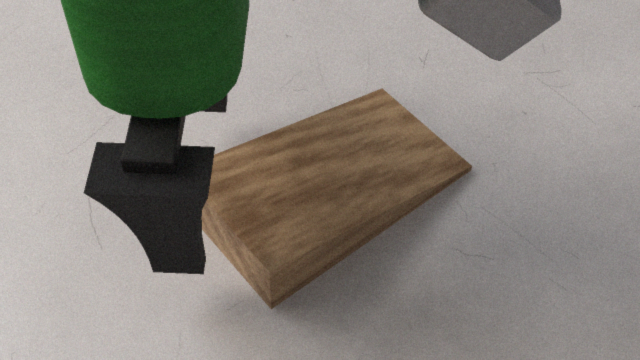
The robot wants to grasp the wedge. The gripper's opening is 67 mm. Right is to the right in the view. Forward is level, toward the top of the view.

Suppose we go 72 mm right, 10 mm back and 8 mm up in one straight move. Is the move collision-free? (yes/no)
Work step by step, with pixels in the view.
Path of the gripper's tip: (193, 180) to (391, 192)
Height above the table: 19 mm to 27 mm
After 18 mm, a finger hits the wedge at (255, 255).
Answer: no
